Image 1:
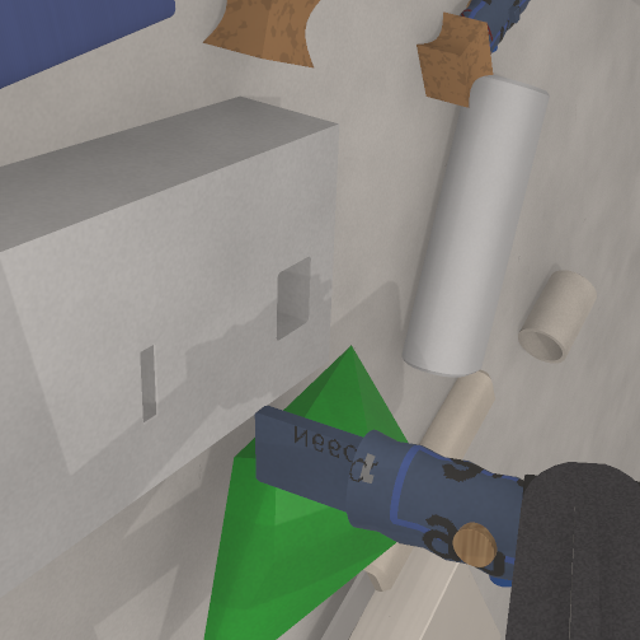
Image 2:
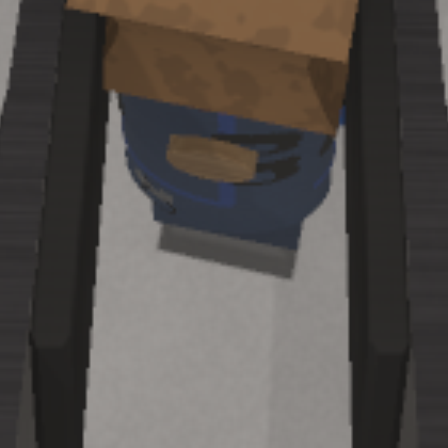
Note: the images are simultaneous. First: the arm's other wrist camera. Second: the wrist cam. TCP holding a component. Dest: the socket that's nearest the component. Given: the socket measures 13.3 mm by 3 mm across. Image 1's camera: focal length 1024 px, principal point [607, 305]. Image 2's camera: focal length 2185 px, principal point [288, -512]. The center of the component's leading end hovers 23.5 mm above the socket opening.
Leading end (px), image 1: [260, 442]
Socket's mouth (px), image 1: [149, 384]
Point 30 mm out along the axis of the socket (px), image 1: [307, 443]
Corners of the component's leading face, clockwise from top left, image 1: [254, 413], [264, 406], [265, 470], [255, 478]
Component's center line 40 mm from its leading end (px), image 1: [495, 523]
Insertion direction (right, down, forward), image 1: [-0.93, -0.29, 0.24]
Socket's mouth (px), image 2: [227, 247]
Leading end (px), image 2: [228, 222]
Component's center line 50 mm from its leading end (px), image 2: [228, 31]
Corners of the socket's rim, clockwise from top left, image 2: [164, 217], [297, 247], [291, 278], [157, 248]
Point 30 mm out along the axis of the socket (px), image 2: [230, 168]
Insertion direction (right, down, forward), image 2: [-0.03, 0.52, 0.85]
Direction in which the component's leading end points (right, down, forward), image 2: [-0.02, 0.54, 0.84]
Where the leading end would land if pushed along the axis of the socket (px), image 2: [226, 280]
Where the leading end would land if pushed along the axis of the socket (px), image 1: [136, 395]
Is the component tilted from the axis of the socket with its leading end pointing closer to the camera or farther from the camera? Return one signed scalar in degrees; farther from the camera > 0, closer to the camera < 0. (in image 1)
0
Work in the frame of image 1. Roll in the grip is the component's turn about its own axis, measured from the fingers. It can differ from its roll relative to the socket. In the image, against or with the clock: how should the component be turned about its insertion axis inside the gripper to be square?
against the clock
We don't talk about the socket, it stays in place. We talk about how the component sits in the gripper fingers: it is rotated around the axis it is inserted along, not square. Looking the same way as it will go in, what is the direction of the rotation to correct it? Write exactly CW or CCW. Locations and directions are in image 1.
CCW
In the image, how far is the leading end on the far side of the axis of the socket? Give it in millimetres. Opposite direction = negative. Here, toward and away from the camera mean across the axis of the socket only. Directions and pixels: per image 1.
-1.9
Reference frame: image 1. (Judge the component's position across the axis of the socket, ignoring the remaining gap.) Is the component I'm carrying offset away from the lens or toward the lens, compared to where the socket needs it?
It's offset toward the lens.
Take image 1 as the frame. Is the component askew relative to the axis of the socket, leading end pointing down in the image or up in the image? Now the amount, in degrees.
Down, 1°
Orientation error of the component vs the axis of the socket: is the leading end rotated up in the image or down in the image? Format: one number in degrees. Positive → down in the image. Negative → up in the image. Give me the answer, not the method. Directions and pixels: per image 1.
+1
